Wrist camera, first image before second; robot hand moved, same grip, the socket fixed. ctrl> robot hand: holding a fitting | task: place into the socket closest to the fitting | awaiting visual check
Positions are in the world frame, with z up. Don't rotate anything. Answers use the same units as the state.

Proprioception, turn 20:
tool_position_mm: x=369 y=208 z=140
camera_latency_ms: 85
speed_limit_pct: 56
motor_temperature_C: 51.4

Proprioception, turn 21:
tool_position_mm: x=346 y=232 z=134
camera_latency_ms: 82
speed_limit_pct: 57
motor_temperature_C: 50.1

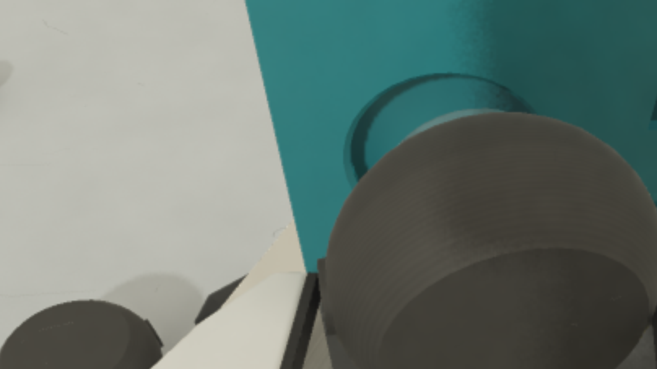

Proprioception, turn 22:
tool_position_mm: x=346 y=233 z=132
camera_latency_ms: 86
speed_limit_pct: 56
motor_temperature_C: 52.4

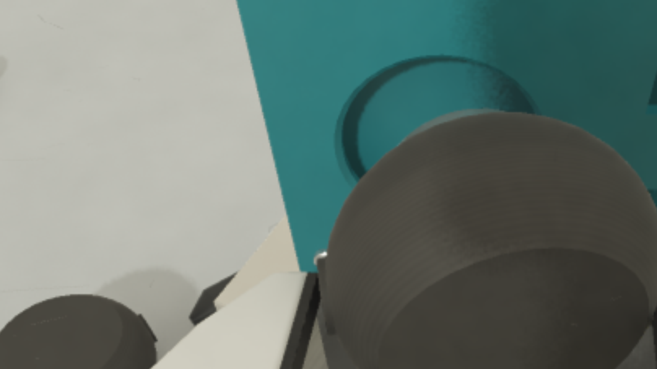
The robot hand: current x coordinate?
346
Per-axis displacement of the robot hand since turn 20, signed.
x=-23 y=25 z=-8
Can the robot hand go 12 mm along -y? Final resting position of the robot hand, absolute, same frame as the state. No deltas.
x=346 y=221 z=132
